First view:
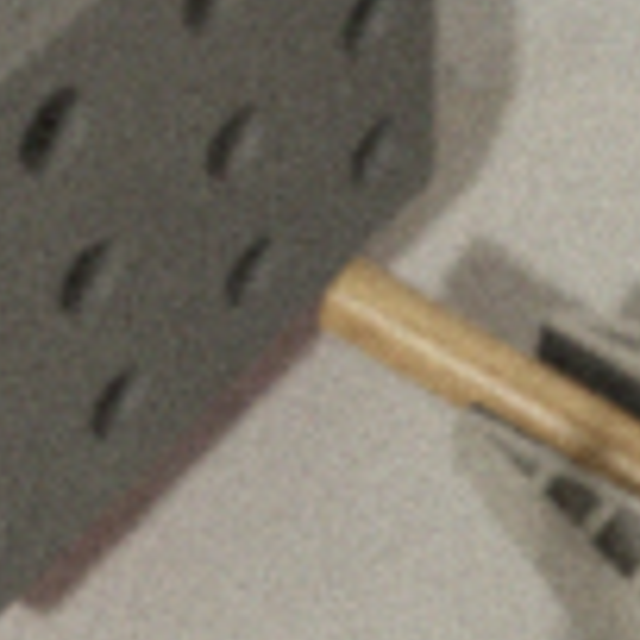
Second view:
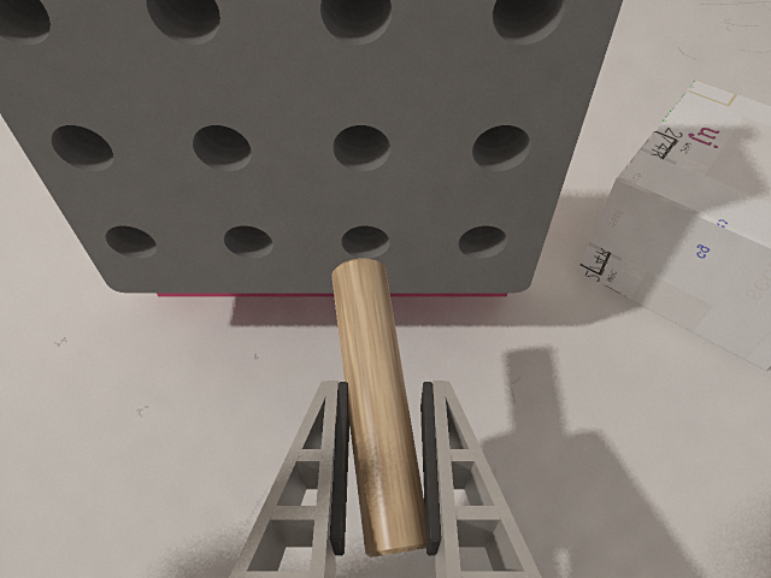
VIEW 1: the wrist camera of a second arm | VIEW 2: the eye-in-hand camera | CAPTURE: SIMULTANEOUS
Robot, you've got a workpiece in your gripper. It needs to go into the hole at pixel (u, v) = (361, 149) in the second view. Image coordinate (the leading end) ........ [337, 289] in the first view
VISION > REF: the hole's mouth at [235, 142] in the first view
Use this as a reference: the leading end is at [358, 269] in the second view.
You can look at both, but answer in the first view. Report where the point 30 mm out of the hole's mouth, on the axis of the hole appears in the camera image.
[439, 268]
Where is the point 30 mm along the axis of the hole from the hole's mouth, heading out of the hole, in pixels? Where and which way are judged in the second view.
[356, 282]
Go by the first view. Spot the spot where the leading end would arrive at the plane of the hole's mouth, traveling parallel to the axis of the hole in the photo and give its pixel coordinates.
[242, 229]
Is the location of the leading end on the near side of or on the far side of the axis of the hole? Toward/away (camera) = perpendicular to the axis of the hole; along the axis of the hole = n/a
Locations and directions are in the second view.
Far side
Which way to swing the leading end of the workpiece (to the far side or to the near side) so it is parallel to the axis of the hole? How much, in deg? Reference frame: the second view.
Far side, 12 deg
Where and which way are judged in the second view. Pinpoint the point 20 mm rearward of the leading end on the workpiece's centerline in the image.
[373, 374]
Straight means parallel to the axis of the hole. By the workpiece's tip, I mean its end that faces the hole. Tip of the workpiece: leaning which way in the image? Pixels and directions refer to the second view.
Left
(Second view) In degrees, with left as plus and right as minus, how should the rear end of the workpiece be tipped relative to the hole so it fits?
+9°
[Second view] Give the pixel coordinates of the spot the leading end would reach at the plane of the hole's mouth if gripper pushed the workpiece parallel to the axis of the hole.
[360, 210]
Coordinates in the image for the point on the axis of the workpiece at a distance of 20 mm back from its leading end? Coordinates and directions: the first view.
[480, 375]
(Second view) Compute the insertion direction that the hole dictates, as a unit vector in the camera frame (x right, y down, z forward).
[0.00, -0.79, 0.61]
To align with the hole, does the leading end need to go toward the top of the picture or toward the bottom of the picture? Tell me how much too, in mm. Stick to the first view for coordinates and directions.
Up, 8 mm
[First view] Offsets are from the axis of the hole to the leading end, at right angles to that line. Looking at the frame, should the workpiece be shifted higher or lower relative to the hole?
Higher
